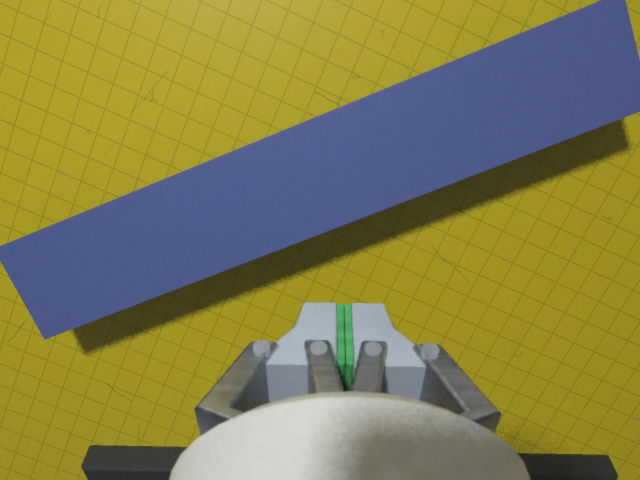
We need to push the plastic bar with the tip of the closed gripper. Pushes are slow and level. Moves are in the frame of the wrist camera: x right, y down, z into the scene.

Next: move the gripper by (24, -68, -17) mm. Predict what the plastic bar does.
It slides, and turns counterclockwise by about 20° (seen from above).
